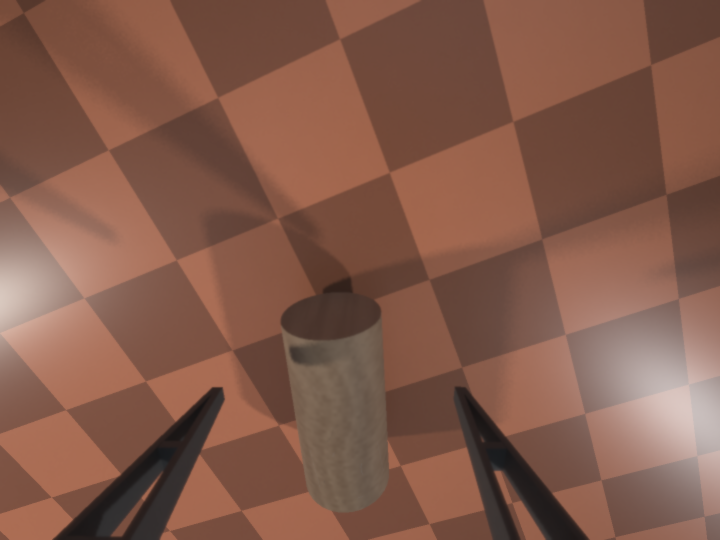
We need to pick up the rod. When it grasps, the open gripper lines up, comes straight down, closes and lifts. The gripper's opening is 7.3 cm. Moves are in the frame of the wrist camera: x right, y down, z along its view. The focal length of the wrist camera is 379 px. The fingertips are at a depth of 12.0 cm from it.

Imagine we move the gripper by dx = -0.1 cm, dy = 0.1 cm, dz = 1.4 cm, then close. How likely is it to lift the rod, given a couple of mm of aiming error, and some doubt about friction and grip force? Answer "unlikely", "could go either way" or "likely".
could go either way

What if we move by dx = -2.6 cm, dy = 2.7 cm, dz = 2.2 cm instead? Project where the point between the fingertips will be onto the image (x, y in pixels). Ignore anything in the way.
(273, 446)

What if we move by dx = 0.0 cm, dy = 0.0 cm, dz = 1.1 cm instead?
(340, 382)
